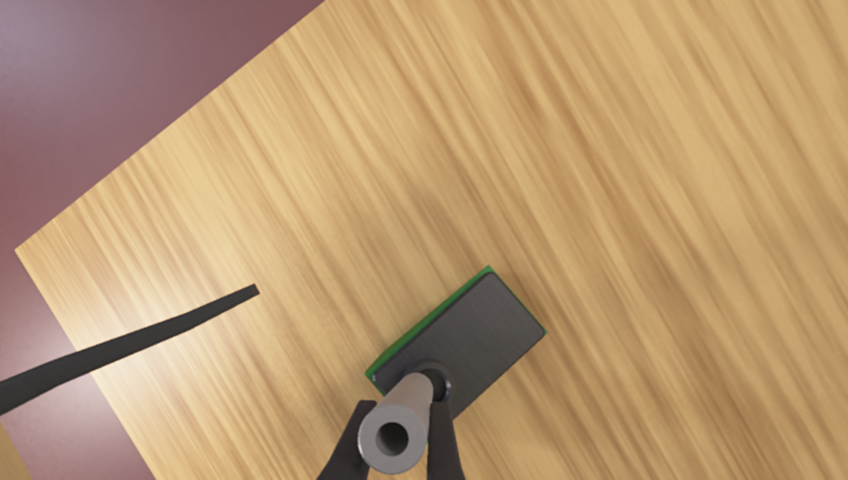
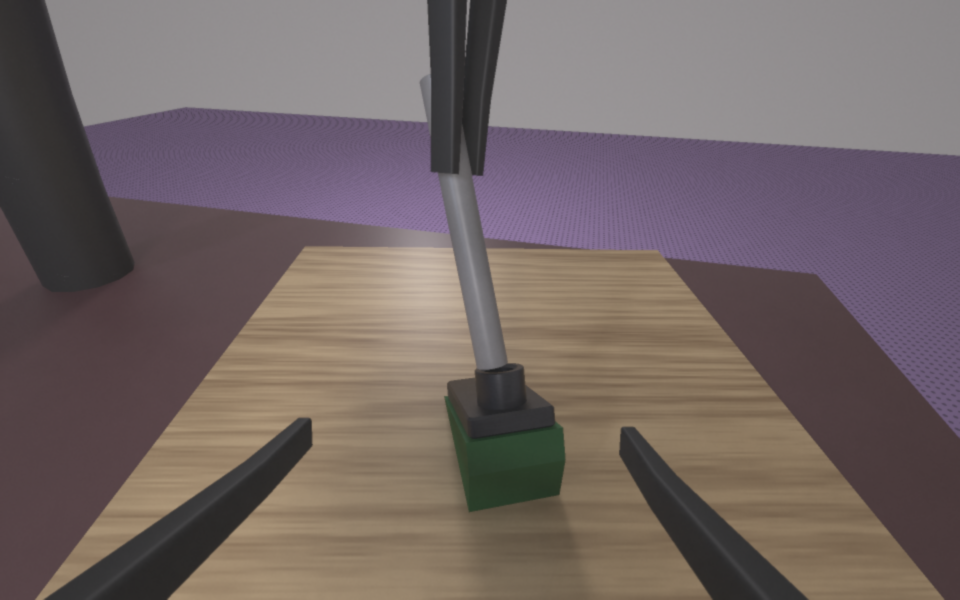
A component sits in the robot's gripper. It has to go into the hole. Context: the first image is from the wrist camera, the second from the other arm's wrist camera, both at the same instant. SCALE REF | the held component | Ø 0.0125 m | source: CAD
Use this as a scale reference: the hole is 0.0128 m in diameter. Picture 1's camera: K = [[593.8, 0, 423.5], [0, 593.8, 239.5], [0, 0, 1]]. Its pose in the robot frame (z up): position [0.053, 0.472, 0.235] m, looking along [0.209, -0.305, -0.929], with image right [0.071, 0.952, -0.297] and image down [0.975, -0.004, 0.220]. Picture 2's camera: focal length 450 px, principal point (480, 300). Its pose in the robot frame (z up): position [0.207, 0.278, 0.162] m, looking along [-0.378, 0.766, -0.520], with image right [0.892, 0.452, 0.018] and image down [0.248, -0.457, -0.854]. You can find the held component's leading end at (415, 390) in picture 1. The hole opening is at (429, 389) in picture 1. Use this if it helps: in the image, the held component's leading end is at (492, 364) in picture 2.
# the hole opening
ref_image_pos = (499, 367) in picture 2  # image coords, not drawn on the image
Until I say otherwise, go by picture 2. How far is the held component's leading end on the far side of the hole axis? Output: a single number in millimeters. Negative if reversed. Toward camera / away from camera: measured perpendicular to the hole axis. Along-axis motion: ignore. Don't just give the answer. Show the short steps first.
Tip at (492, 364), hole at (499, 367)
Gap along the axis ≈ 2.6 mm
Pushed straight in, it lands at (492, 370)
Its miss has a component of 2.5 px towards the camera
Scale that way ≈ 0.54 px/mm
Offset = 2.5 / 0.54 = 4.6 mm
Final answer: -4.6
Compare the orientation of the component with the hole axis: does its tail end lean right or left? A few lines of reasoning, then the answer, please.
Tip at (492, 364)
50 mm back along its center line: (467, 238)
If it were straight, that would be at (481, 236)
The difference has a component of 13.7 px left
At about 2.61 px/mm, that's 13.7 / 2.61 = 5.2 mm
Its tail end leans asin(5.2 / 50) = 6° that way, so its tip points right
Final answer: Left
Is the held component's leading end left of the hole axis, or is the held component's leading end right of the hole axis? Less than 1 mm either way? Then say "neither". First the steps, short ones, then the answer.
Tip at (492, 364), hole at (499, 367)
Gap along the axis ≈ 2.6 mm
Pushed straight in, it lands at (492, 370)
Its miss has a component of 6.5 px left
Scale that way ≈ 2.51 px/mm
Offset = 6.5 / 2.51 = 2.6 mm
Final answer: Left
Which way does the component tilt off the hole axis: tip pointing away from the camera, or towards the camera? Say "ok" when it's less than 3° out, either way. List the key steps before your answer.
If it were straight, the component would be seen about 78° from end-on
It's seen about 76° from end-on
Its tail end leans 78 - 76 = 2° towards the camera, so its tip points away from the camera
Final answer: ok
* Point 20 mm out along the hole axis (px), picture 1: (434, 398)
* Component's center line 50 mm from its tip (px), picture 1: (408, 405)
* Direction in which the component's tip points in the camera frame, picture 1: [0.03, 0.17, 0.99]
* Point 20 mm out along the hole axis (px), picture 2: (494, 318)
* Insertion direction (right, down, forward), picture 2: [0.09, 0.99, 0.06]
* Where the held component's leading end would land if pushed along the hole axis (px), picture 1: (415, 389)
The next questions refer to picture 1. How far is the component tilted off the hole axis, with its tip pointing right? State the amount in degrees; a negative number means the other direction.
5
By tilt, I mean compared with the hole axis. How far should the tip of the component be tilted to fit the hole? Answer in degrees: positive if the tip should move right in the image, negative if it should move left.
-5°
